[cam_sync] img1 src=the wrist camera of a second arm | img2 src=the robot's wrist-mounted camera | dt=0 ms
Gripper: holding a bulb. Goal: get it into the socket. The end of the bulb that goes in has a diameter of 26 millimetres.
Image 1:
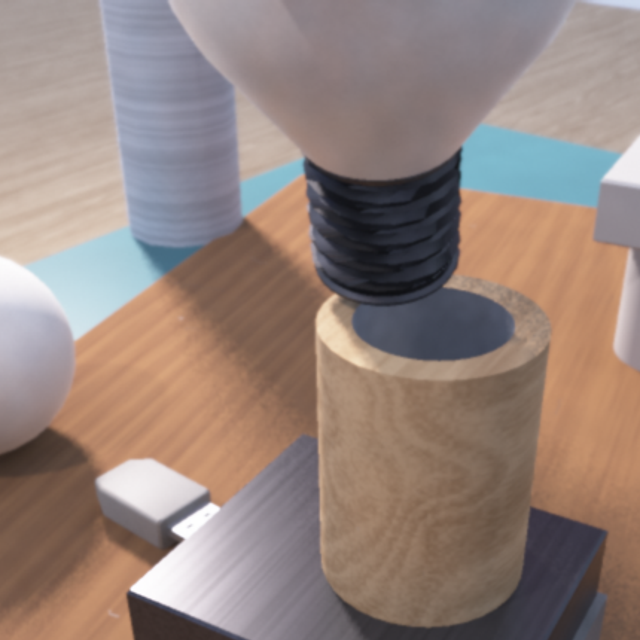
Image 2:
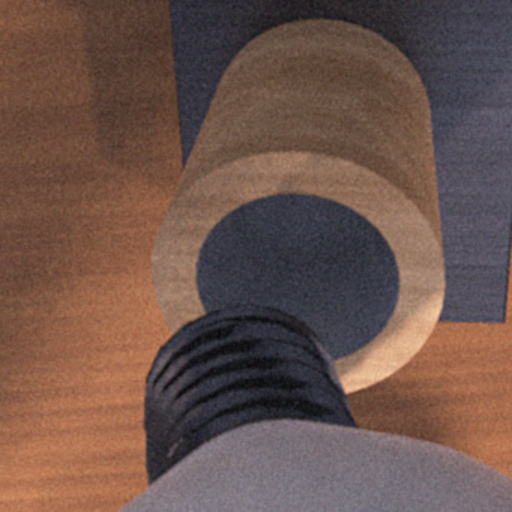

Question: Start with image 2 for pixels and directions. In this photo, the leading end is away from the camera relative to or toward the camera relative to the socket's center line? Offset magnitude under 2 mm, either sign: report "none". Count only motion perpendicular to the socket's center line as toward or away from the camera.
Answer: away
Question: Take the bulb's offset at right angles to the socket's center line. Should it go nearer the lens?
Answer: Yes
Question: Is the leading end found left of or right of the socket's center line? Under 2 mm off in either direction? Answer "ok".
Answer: left
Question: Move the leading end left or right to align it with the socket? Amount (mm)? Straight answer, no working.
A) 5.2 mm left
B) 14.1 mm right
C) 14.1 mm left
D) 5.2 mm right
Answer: D
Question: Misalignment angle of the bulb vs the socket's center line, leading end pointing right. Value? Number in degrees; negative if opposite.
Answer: -14
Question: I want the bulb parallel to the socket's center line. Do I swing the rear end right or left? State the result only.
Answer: left
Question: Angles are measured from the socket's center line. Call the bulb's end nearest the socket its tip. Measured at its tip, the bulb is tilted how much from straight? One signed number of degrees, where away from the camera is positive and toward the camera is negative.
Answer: +8°
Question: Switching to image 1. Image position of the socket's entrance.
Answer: [433, 321]
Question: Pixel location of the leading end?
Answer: [385, 260]
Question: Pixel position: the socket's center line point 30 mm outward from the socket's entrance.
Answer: [442, 142]
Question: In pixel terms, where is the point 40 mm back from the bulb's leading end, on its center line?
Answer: [378, 44]
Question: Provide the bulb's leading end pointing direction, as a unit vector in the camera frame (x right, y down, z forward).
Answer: [0.04, 0.64, 0.77]
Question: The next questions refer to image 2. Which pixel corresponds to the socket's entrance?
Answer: [297, 282]
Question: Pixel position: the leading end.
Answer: [239, 384]
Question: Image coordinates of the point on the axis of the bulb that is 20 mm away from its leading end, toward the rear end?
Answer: [261, 483]
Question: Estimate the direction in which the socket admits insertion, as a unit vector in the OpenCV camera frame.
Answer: [0.05, -0.43, 0.90]
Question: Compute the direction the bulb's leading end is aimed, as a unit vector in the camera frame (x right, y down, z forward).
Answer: [-0.22, -0.34, 0.91]
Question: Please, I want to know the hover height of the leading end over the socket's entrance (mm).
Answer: 5.1 mm
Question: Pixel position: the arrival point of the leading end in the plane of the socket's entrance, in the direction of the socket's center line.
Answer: [244, 360]
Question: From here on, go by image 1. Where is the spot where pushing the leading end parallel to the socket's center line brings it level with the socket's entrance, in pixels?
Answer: [385, 287]
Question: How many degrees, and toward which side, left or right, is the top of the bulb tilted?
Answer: 2 degrees, left
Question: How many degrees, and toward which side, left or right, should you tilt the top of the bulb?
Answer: 2 degrees, right
